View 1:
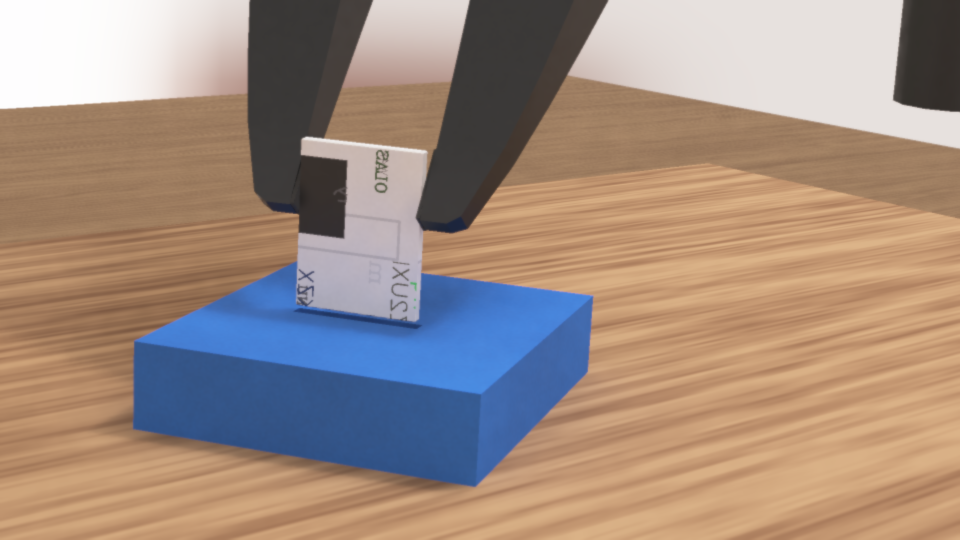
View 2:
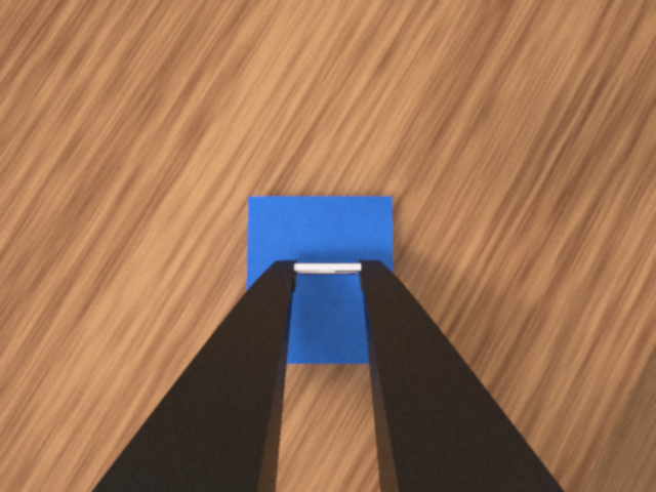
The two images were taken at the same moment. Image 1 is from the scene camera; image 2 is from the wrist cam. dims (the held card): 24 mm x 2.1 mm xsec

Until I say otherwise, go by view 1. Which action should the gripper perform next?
It's lined up and straight, so slide it straight in.
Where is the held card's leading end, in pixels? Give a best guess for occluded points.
[356, 312]
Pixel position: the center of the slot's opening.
[357, 318]
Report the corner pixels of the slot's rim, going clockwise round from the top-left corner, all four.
[292, 311], [299, 307], [422, 325], [416, 329]
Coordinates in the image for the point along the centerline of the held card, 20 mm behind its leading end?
[361, 208]
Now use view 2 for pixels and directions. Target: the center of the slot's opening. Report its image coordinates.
[327, 271]
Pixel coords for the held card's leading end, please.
[328, 271]
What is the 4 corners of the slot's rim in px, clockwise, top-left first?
[299, 267], [356, 267], [356, 274], [299, 274]
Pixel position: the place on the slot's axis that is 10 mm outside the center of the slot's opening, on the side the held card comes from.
[327, 270]
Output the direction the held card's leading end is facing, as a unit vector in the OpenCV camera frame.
[0.00, 0.10, 0.99]
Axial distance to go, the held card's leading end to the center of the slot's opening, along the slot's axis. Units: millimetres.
1.1 mm
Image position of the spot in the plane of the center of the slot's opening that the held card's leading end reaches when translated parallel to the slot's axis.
[328, 271]
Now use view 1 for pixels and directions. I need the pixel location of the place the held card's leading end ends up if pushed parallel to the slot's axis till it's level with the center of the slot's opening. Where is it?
[356, 318]
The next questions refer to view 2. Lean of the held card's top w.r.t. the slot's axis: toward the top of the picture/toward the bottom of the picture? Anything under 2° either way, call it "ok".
ok
